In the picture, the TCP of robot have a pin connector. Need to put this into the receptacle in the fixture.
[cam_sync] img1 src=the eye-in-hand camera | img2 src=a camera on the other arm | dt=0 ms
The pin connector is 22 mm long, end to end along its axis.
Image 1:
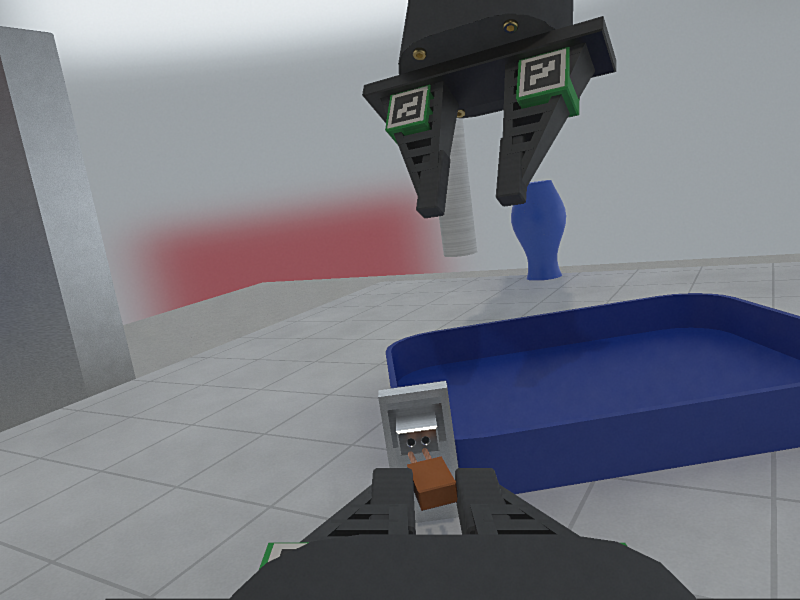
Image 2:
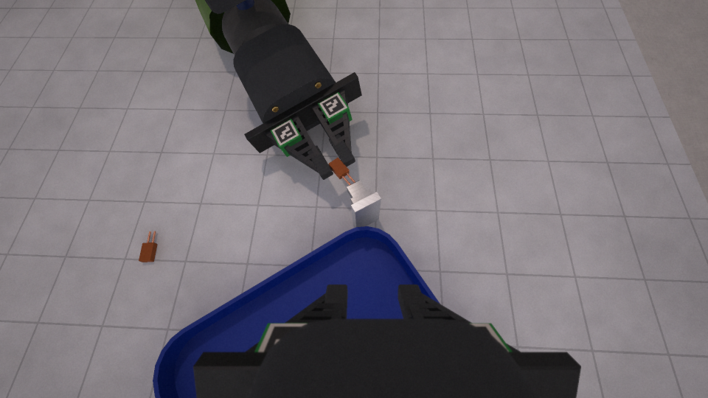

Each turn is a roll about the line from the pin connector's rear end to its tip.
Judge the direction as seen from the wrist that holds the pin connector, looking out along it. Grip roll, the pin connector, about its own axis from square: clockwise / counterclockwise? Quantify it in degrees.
counterclockwise, 10°
